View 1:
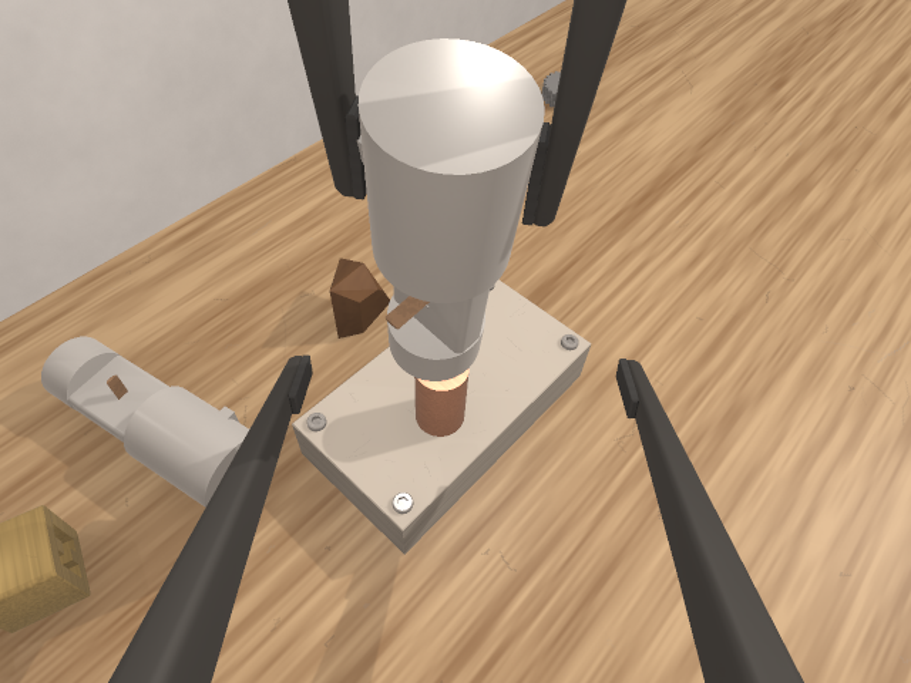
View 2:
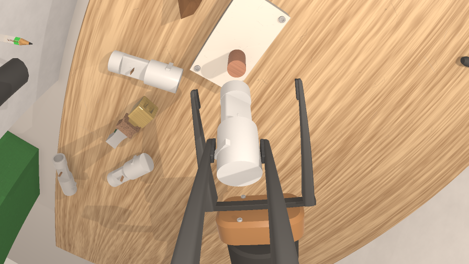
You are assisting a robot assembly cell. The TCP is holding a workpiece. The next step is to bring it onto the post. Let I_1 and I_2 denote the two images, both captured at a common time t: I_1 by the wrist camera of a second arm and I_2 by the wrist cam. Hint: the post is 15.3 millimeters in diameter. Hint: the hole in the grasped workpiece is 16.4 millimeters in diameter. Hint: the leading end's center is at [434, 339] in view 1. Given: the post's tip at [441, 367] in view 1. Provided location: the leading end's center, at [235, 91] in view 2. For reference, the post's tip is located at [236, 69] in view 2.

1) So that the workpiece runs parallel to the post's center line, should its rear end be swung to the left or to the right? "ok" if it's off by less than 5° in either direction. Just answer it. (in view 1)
ok

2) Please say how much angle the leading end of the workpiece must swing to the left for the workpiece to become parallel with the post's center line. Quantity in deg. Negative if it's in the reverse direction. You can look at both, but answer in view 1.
-1

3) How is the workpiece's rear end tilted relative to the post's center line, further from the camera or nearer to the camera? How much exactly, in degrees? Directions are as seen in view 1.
10° nearer

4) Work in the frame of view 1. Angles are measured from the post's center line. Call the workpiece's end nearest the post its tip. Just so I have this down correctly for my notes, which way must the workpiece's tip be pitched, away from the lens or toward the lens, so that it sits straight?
Toward

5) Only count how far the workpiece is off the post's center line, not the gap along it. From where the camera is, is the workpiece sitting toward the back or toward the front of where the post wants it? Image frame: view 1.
front

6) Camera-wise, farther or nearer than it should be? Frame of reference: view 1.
Nearer
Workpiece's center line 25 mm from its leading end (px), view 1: [438, 285]
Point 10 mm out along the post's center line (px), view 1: [442, 346]
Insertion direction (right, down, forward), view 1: [-0.04, 0.59, 0.80]
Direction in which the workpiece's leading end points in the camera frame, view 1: [-0.06, 0.44, 0.89]
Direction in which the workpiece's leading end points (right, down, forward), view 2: [-0.03, -0.73, 0.68]
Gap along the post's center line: 23.5 mm
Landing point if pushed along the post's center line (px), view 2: [235, 78]
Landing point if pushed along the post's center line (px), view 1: [433, 391]
